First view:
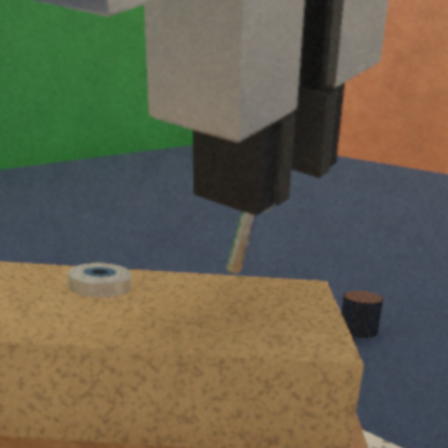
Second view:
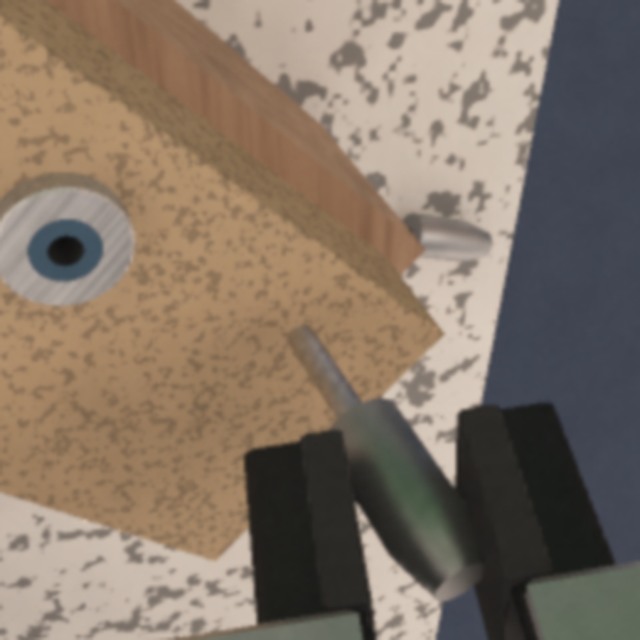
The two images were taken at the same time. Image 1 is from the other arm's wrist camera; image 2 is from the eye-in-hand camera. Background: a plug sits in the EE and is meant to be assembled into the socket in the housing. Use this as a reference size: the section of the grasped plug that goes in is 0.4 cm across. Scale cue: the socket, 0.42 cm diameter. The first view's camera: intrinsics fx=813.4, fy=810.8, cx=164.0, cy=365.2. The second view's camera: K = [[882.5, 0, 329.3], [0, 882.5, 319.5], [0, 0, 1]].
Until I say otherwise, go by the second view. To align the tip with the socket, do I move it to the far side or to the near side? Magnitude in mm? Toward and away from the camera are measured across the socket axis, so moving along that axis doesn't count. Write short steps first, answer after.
The second view: tip at [298, 332], socket at [66, 251]
The first view: tip at [232, 271], socket at [100, 272]
Let g be the gap along the axis, d the offset away from the second view's camera, and s the offset to the right in the second view
s ≈ 22.5 mm
In the second view it looks 17.9 mm out along the axis: 0.54 g + 0.83 d - 0.16 s = 17.9
In the first view it looks 1.1 mm out along the axis: 0.95 g - 0.18 d + 0.24 s = 1.1
Solving: g = 0.3 mm, d = 25.7 mm
=> Near side, 25.7 mm
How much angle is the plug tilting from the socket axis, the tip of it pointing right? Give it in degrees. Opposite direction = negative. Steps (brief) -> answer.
Tip at [298, 332]
30 mm back along its center line: [409, 502]
If it were straight, that would be at [386, 489]
The difference has a component of 19.9 px right
At about 8.59 px/mm, that's 19.9 / 8.59 = 2.3 mm
Its tail end leans asin(2.3 / 30) = 4° that way, so its tip points left
=> -4
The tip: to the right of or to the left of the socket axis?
Right
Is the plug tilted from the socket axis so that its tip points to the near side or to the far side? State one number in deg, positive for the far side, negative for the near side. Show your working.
If it were straight, the plug would be seen about 43° from end-on
It's seen about 53° from end-on
Its tail end leans 53 - 43 = 10° to the far side, so its tip points to the near side
=> -10
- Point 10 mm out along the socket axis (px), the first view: [100, 233]
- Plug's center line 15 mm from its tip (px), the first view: [248, 215]
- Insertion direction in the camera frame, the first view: [-0.05, 0.91, 0.40]
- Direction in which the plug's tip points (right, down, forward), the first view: [-0.23, 0.88, 0.42]
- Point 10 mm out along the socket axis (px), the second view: [79, 300]
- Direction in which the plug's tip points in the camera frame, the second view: [-0.46, -0.66, 0.59]
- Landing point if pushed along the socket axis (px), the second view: [297, 330]
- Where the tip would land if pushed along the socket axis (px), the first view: [232, 272]
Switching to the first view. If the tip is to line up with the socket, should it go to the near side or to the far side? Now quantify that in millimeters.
Near side, 5.2 mm
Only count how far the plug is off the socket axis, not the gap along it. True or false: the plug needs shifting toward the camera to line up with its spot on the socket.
True
